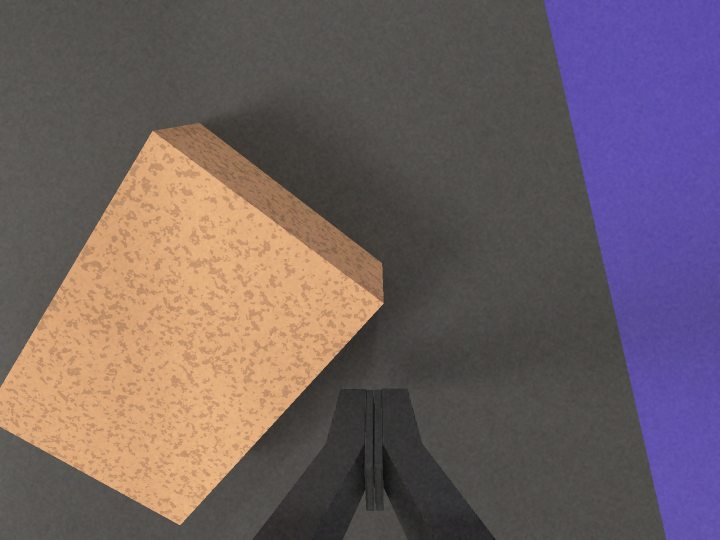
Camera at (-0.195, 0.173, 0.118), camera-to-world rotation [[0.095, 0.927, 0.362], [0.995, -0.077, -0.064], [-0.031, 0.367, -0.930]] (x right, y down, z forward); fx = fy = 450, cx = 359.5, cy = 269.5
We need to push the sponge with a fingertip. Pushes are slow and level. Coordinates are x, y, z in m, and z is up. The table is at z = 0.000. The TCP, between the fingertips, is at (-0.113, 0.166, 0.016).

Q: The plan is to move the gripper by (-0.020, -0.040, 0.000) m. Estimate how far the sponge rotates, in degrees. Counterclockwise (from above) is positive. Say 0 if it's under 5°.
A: 0

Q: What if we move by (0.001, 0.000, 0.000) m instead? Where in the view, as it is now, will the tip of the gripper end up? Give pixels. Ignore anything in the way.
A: (374, 410)

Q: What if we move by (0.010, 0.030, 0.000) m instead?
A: (482, 431)

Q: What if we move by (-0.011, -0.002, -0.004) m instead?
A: (364, 367)
